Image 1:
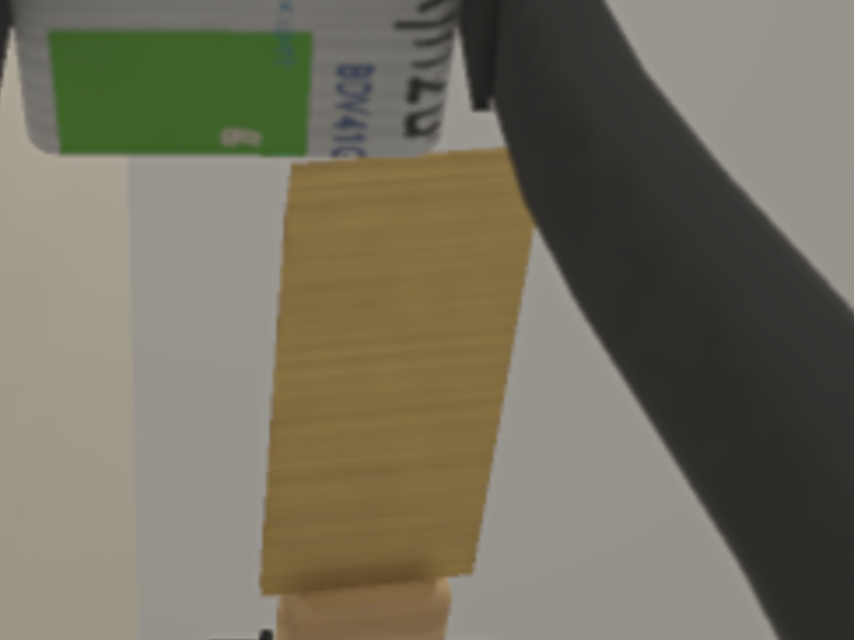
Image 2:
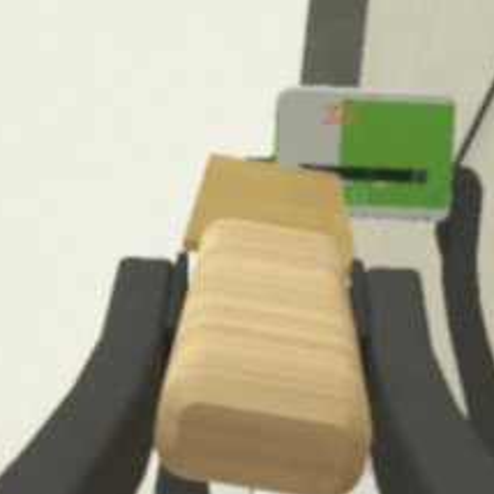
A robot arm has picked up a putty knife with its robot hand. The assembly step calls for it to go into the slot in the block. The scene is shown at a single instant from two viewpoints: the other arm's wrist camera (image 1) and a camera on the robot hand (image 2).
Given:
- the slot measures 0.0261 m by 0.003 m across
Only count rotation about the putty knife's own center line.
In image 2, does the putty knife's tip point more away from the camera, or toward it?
Away

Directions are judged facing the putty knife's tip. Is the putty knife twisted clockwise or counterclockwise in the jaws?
Counterclockwise

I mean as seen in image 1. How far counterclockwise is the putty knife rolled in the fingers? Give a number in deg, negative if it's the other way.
8
